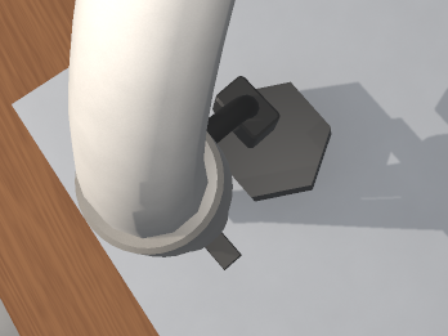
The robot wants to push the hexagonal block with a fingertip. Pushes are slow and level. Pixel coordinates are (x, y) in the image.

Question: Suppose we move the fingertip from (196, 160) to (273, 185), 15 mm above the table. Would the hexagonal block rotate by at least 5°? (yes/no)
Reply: yes
